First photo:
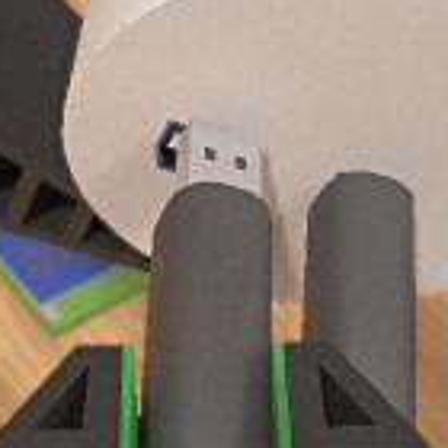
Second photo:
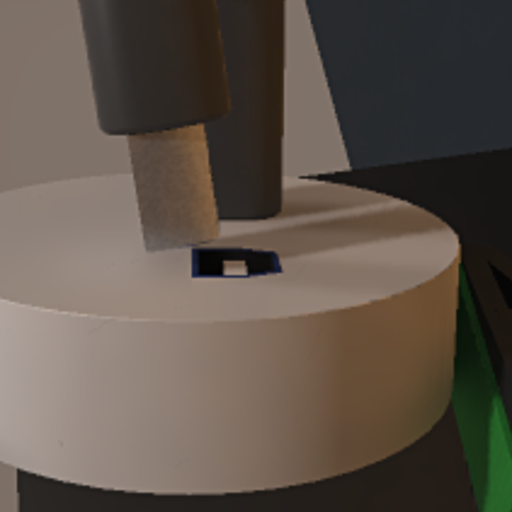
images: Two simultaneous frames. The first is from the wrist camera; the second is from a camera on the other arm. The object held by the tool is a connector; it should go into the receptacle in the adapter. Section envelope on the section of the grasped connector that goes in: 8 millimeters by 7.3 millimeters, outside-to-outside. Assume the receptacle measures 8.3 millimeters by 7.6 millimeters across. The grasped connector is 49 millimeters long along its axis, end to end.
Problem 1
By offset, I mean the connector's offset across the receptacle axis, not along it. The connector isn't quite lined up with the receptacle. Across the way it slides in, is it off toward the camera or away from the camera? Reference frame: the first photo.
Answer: toward
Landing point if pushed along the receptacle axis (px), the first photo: (216, 129)
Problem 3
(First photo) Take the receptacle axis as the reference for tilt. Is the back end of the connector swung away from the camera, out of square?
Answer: No
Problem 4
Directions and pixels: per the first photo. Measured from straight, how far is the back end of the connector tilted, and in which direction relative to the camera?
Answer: 8°, toward the camera
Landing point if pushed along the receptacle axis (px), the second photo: (184, 260)
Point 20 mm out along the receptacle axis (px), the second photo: (237, 65)
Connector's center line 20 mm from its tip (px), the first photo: (209, 281)
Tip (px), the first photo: (214, 145)
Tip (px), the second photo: (184, 237)
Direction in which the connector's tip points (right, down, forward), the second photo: [0.15, 0.98, 0.16]
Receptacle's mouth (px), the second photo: (235, 262)
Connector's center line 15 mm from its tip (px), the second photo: (161, 92)
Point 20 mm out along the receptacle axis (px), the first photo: (177, 299)
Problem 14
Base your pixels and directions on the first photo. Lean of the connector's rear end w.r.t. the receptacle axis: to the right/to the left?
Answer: Right
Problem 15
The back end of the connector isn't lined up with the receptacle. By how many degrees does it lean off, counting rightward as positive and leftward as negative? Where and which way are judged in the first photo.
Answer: +3°
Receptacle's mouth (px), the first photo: (196, 153)
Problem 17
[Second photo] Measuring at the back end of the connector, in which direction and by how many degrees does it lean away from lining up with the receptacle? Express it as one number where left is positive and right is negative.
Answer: +8°
